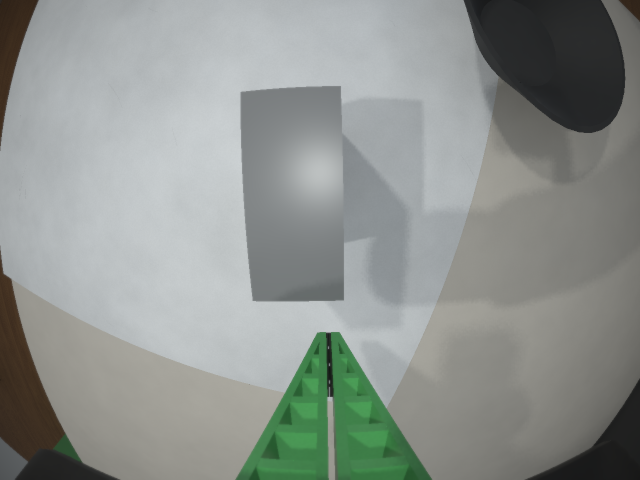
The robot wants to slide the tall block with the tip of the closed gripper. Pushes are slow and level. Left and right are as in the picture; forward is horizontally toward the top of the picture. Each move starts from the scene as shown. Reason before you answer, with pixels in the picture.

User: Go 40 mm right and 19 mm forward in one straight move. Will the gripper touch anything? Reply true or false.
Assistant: Path of the gripper's tip: (328, 338) to (425, 295)
Height above the table: 46 mm to 46 mm
Nothing is in the way.
Answer: false

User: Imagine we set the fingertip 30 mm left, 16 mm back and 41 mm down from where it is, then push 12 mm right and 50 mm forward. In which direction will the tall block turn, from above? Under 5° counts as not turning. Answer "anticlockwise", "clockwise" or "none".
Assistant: Center of mass: (301, 189)
Path: (275, 322) to (293, 238)
The line of the push goes through the center of mass.
That leaves almost no lever to turn it.
Answer: none

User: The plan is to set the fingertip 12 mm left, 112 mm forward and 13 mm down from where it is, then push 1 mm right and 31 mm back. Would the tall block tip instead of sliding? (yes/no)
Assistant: Center of mass: (301, 189)
Path: (298, 66) to (300, 139)
The push is 34 mm up, and the edge of the base is 32 mm past the center of mass.
Tipping takes table friction over about 0.9, and most tables have less.
Answer: no

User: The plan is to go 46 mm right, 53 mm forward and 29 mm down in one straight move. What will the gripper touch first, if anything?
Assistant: Path of the gripper's tip: (328, 338) to (423, 204)
Height above the table: 46 mm to 18 mm
Nothing is in the way.
Answer: Nothing

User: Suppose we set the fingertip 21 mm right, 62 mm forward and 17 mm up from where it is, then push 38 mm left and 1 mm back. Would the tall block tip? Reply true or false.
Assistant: Center of mass: (301, 189)
Path: (399, 193) to (276, 195)
The push is 63 mm up, and the edge of the base is 15 mm past the center of mass.
Tipping takes table friction over about 0.2, and most tables have more.
Answer: true

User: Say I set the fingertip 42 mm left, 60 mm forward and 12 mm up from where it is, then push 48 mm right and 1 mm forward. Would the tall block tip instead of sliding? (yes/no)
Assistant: Center of mass: (301, 189)
Path: (204, 197) to (348, 192)
The push is 59 mm up, and the edge of the base is 15 mm past the center of mass.
Tipping takes table friction over about 0.3, and most tables have more.
Answer: yes
